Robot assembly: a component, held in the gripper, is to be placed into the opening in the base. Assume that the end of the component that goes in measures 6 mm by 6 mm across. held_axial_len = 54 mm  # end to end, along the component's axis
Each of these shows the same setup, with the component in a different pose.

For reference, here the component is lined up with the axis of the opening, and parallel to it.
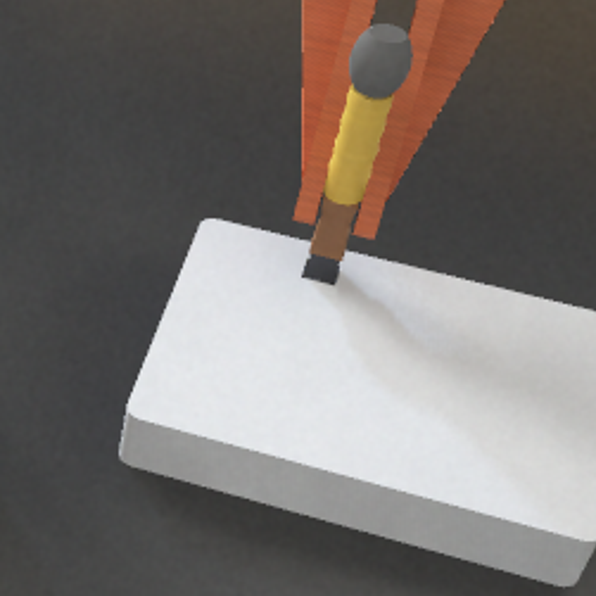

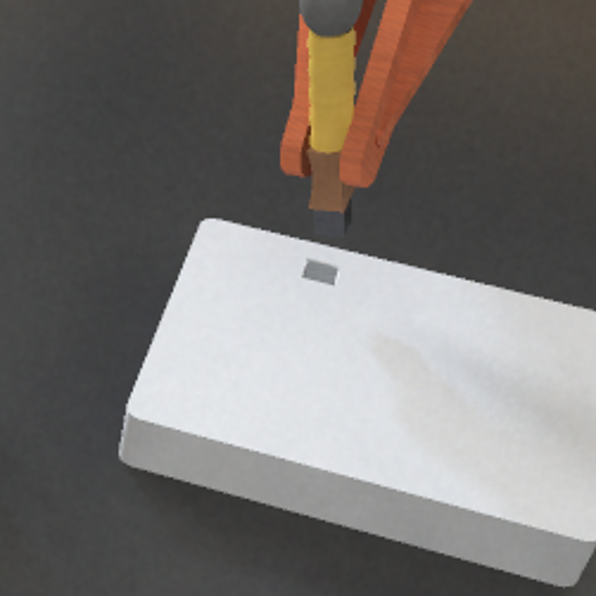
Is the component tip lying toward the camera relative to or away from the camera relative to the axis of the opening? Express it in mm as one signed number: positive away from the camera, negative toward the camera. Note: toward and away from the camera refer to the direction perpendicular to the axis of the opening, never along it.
-2
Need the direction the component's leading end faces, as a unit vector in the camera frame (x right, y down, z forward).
[0.16, 0.76, 0.63]

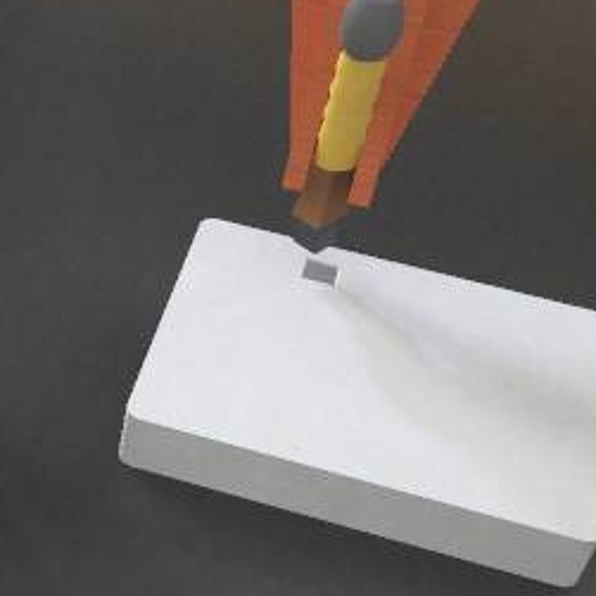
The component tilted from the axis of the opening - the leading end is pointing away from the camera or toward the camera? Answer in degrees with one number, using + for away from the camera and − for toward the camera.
-1
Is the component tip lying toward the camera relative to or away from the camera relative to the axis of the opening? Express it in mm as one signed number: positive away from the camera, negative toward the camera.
2
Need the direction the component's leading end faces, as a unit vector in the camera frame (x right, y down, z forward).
[-0.08, 0.74, 0.67]

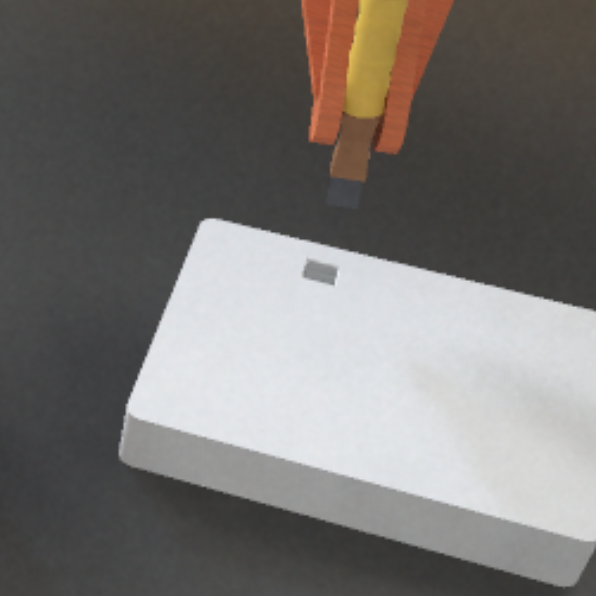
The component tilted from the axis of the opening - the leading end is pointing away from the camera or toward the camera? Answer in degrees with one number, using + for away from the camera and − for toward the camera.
-5
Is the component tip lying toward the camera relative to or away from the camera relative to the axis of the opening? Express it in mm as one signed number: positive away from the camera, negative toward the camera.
0
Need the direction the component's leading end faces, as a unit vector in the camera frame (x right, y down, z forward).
[-0.04, 0.79, 0.62]

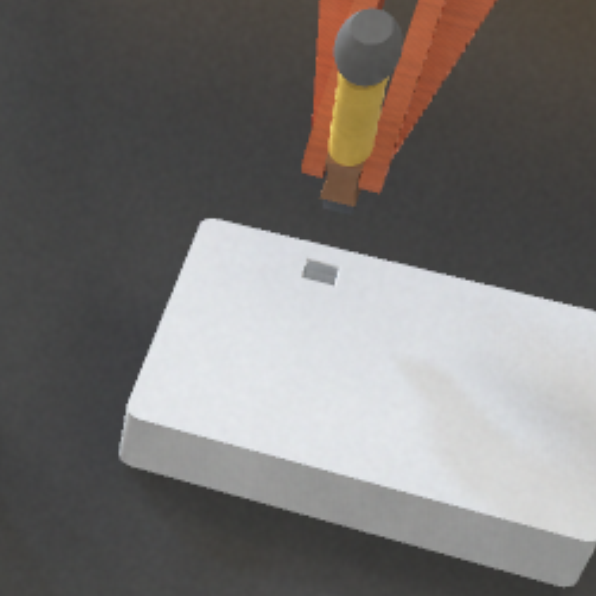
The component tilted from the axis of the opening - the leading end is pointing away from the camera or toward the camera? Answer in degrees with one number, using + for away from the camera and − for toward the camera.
26
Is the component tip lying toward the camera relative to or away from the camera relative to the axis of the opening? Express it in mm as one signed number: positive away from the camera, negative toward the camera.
1
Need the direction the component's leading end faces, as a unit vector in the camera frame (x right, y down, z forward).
[0.13, 0.38, 0.92]

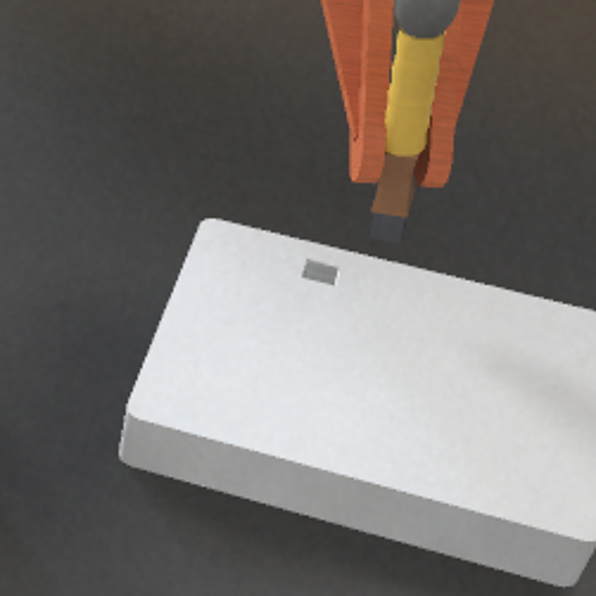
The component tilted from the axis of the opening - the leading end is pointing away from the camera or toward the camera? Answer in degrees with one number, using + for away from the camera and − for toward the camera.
-1
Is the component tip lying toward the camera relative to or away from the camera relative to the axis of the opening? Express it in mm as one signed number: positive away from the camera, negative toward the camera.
0
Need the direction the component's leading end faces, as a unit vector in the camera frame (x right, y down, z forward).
[0.03, 0.76, 0.64]

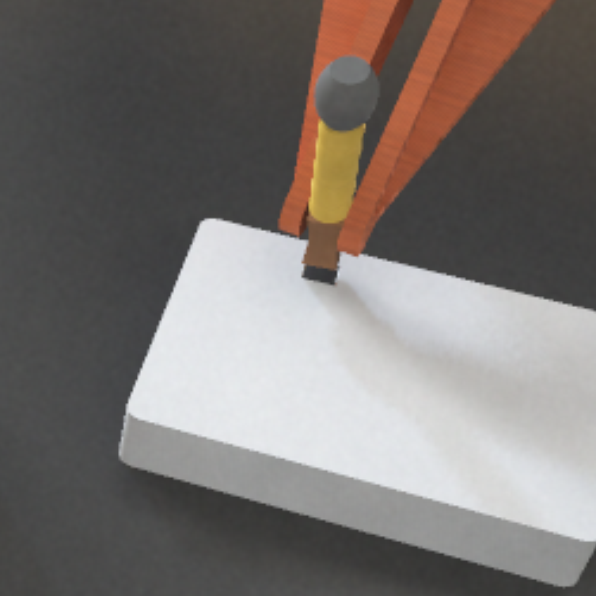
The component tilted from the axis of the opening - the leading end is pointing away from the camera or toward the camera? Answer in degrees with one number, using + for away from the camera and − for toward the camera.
14
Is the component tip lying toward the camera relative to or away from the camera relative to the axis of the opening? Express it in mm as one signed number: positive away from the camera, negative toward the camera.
-1
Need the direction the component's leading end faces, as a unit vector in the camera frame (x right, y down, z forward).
[0.09, 0.56, 0.82]

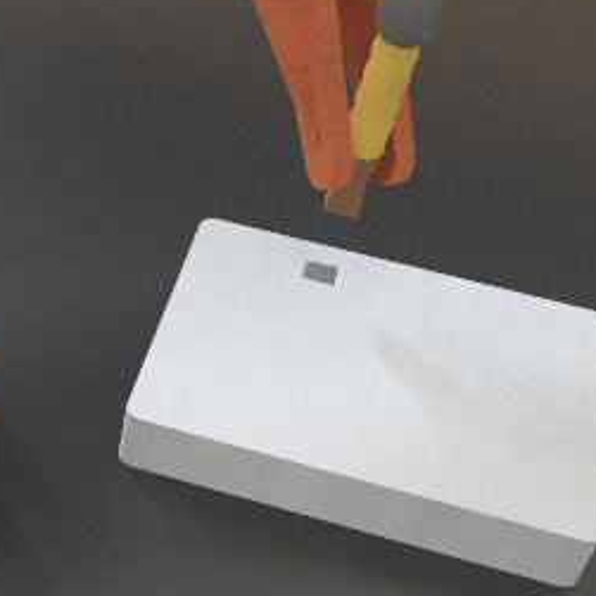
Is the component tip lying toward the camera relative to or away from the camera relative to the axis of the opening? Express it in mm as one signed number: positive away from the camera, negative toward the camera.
-2
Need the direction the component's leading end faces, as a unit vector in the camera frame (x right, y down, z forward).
[-0.12, 0.71, 0.70]
